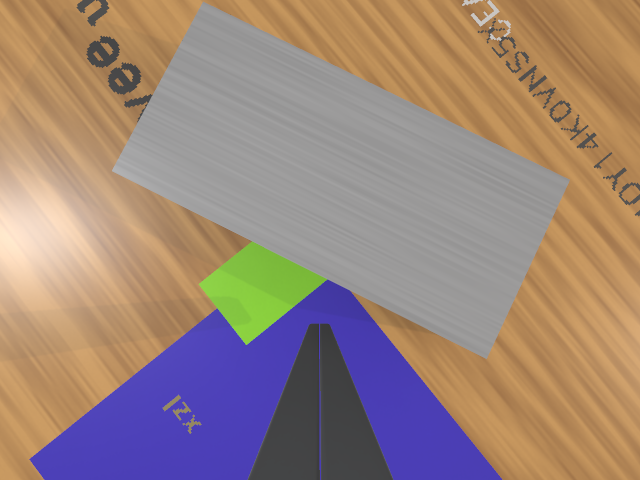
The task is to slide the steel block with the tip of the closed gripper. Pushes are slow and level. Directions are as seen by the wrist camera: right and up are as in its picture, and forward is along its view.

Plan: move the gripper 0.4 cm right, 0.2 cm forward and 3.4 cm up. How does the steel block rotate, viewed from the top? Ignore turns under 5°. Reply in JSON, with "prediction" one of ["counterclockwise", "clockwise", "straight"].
{"prediction": "straight"}

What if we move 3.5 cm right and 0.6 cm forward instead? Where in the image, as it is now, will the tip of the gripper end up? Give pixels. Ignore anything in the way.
(442, 328)
